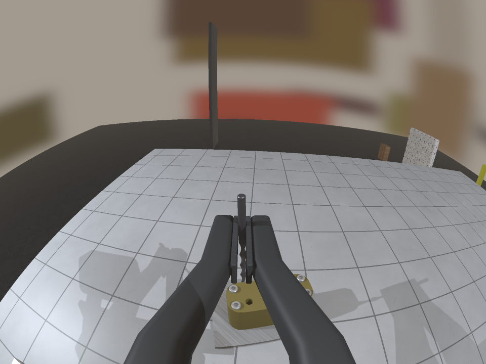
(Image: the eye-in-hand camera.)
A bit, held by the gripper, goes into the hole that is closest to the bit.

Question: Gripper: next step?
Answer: Shift the bit 4.2 mm right and 2.2 mm towards the camera. Then guide it straight in.

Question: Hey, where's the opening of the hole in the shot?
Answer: (249, 301)

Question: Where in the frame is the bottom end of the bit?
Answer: (243, 280)

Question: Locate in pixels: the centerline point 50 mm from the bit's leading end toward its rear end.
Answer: (241, 212)

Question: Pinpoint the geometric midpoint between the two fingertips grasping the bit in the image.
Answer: (242, 225)

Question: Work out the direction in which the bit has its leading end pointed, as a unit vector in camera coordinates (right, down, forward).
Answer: [0.01, 0.88, 0.47]

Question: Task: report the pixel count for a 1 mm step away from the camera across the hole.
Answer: 1.3

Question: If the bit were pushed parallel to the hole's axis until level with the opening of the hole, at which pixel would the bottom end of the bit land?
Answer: (242, 298)

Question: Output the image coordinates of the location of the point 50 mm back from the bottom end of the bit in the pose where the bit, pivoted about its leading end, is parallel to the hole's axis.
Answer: (244, 211)
